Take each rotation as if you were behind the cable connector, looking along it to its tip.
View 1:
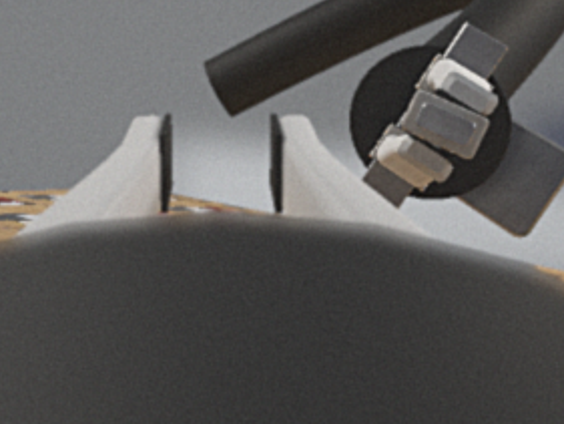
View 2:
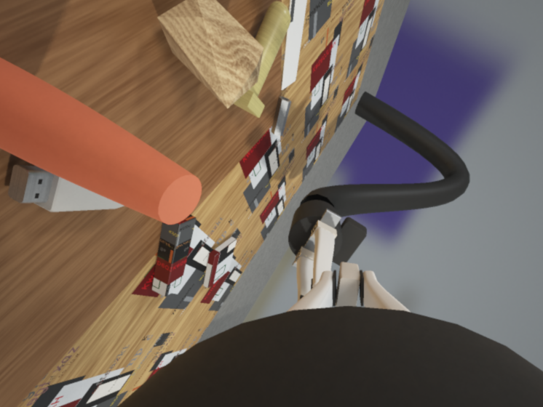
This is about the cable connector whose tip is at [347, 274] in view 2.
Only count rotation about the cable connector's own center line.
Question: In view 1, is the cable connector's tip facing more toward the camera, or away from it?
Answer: Toward
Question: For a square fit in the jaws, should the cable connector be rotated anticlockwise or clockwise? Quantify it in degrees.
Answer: 8 degrees anticlockwise
